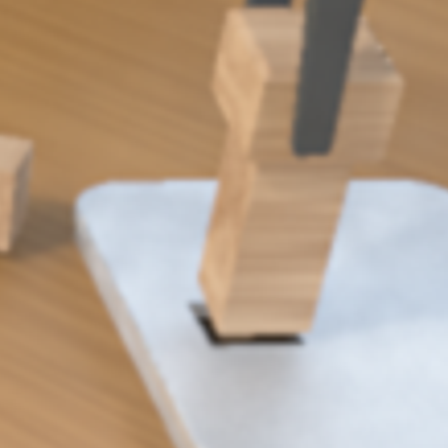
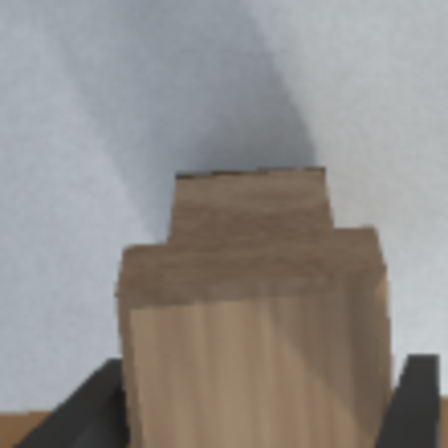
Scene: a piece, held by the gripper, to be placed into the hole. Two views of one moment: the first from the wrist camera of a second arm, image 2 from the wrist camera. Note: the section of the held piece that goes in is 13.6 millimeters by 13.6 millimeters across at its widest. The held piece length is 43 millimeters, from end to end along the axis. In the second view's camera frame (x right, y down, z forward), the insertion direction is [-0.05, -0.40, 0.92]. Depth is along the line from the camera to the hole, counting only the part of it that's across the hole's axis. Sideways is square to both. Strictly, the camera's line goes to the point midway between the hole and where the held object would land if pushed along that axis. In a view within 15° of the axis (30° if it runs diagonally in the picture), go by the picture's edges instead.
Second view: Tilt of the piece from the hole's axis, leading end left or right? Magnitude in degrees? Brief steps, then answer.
Leading end at (254, 244)
30 mm back along its center line: (258, 351)
If it were straight, that would be at (206, 359)
The difference has a component of 45.7 px right
At about 12.84 px/mm, that's 45.7 / 12.84 = 3.6 mm
Its back end leans asin(3.6 / 30) = 7° that way, so its leading end points left
So: left, 7 deg

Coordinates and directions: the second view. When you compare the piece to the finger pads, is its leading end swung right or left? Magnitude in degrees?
left, 12 deg

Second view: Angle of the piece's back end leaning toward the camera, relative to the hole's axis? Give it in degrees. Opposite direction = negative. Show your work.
If it were straight, the piece would be seen about 19° from end-on
It's seen about 16° from end-on
Its back end leans 19 - 16 = 3° toward the camera, so its leading end points away from the camera
So: 3
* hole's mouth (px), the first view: (244, 322)
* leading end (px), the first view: (252, 306)
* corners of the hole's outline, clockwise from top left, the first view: (185, 301), (277, 300), (305, 344), (210, 346)
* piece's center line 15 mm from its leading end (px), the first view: (273, 219)
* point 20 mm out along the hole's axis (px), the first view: (264, 198)
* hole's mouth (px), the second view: (255, 243)
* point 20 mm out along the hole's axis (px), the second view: (225, 312)
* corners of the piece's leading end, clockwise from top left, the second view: (175, 179), (323, 167), (332, 308), (187, 320)
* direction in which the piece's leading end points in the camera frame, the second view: [-0.19, -0.38, 0.91]
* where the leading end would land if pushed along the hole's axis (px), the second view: (258, 236)
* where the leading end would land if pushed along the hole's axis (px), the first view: (249, 323)

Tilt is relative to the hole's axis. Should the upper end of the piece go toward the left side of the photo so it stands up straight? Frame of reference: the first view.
Yes
